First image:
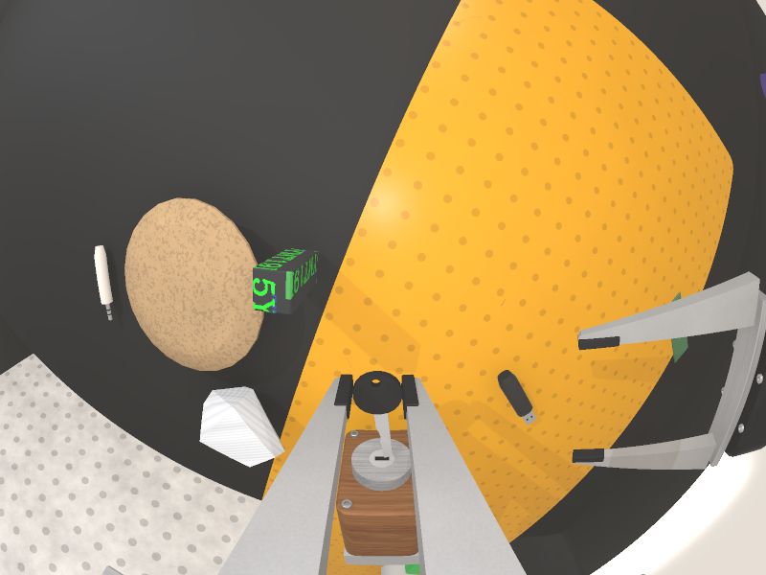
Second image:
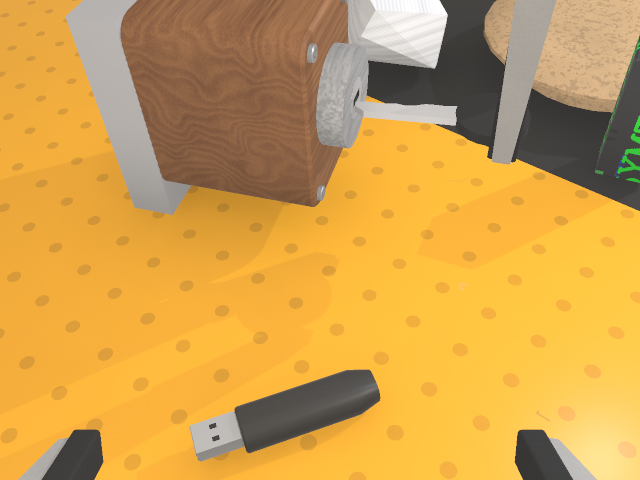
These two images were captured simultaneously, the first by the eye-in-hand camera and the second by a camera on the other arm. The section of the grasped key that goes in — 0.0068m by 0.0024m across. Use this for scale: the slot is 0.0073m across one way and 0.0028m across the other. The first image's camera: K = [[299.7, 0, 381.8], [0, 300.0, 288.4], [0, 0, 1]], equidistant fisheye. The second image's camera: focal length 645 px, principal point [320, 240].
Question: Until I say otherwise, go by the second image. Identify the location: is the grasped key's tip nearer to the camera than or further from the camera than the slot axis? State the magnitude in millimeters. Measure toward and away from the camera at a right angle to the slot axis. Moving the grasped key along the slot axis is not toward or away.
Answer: Nearer, 0.7 mm
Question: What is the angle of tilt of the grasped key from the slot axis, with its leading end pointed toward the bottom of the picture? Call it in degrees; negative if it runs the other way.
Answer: 2.8
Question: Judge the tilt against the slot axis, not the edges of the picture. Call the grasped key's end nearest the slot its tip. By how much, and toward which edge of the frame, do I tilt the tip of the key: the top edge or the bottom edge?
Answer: 2.8° toward the top edge
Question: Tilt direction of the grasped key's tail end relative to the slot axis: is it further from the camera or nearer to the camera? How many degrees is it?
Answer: Further, 4.9°
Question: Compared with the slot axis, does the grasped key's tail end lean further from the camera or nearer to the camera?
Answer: Further
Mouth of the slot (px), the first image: [381, 458]
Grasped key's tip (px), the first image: [386, 455]
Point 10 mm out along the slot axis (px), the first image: [381, 445]
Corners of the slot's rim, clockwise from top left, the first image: [374, 456], [389, 456], [389, 460], [374, 460]
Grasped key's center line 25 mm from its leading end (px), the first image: [381, 420]
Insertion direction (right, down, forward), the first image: [0.00, 0.96, 0.28]
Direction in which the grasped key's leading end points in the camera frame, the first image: [0.10, 0.96, 0.27]
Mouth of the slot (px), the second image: [356, 97]
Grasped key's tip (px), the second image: [355, 106]
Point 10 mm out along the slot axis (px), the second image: [388, 102]
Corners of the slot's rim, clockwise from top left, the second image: [359, 87], [359, 95], [353, 108], [353, 100]
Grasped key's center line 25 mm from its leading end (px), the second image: [437, 113]
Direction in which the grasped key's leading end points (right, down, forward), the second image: [-0.98, -0.12, 0.16]
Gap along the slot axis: 0.3 mm
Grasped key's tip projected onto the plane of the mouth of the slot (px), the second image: [354, 106]
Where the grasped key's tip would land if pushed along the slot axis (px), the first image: [386, 456]
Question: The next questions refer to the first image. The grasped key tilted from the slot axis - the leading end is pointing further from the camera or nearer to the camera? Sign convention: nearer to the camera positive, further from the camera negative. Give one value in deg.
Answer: 0.6
